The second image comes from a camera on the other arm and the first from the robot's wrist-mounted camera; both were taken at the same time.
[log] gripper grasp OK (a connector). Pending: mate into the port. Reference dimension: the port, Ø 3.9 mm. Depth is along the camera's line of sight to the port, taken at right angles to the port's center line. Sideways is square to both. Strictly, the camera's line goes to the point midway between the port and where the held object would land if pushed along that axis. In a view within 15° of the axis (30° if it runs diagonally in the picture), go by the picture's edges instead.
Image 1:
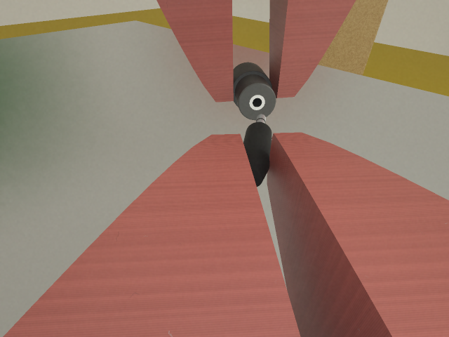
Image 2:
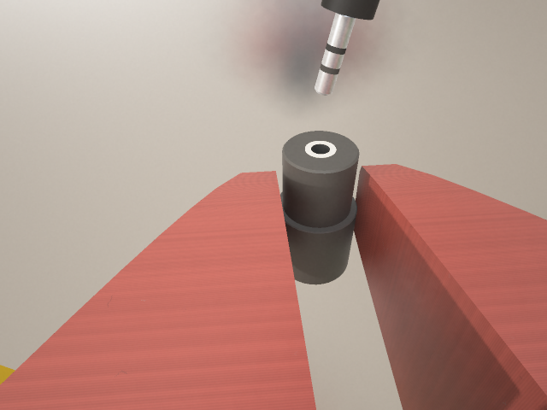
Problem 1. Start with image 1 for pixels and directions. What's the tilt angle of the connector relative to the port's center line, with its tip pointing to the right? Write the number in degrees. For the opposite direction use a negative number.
13
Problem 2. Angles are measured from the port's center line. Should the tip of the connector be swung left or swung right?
It should be swung left.
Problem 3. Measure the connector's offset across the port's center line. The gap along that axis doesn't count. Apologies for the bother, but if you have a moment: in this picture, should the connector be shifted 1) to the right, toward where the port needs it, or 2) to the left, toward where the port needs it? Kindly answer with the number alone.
1
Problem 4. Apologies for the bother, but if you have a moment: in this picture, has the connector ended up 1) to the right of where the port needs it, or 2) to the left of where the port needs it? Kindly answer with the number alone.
2
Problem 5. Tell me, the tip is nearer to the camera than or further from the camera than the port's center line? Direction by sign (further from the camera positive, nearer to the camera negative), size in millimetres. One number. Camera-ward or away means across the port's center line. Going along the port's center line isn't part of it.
2
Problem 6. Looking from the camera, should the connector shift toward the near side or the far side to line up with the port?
Near side
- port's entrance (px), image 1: (257, 102)
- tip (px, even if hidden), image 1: (261, 117)
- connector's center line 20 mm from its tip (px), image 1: (257, 142)
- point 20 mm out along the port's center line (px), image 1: (266, 120)
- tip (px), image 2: (322, 92)
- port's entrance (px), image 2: (320, 149)
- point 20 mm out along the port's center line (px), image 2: (327, 47)
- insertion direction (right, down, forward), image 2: [0.03, 0.75, 0.66]
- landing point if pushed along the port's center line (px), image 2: (319, 143)
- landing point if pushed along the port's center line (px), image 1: (256, 108)
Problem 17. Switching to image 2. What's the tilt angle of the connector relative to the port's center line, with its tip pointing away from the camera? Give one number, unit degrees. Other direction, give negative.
-4
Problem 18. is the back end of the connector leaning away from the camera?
yes
